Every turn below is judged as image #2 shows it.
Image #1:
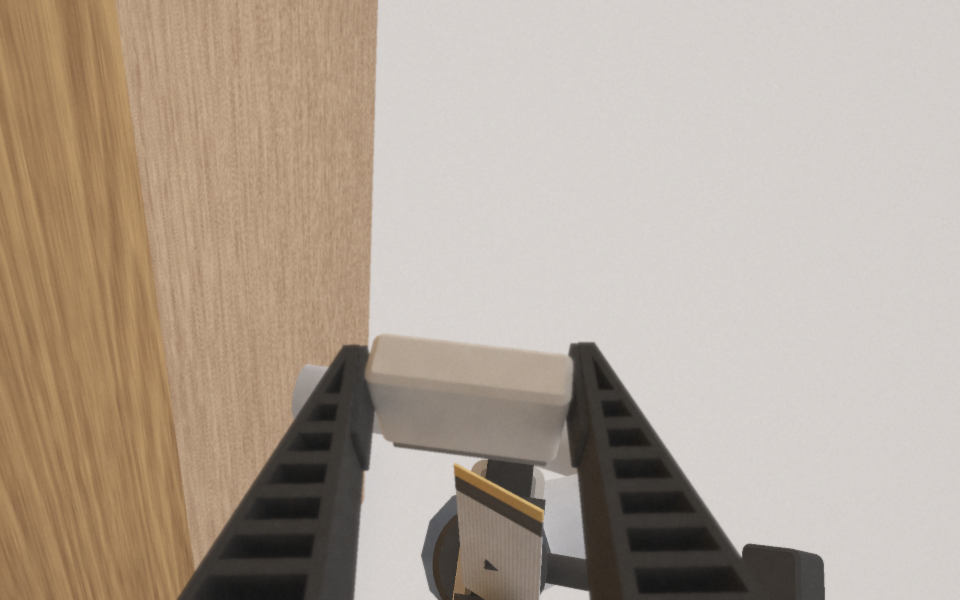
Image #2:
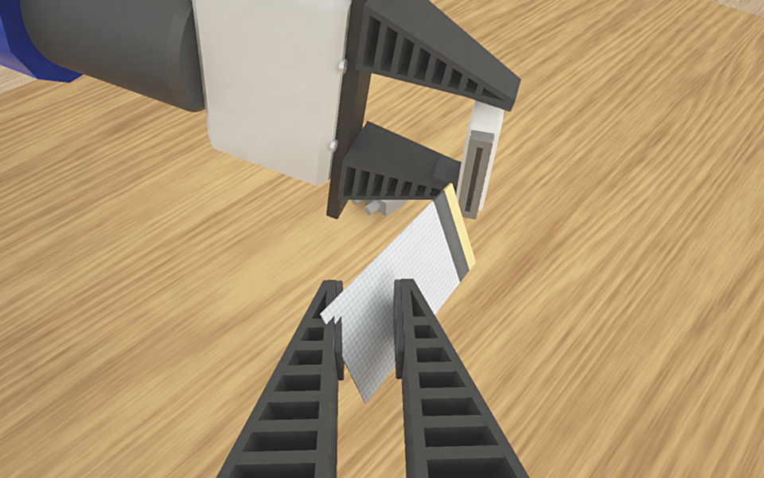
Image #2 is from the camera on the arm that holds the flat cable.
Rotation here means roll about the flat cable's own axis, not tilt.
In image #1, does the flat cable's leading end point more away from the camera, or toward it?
toward
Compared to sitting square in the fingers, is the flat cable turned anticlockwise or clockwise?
anticlockwise
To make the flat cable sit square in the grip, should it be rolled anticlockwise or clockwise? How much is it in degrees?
24° clockwise
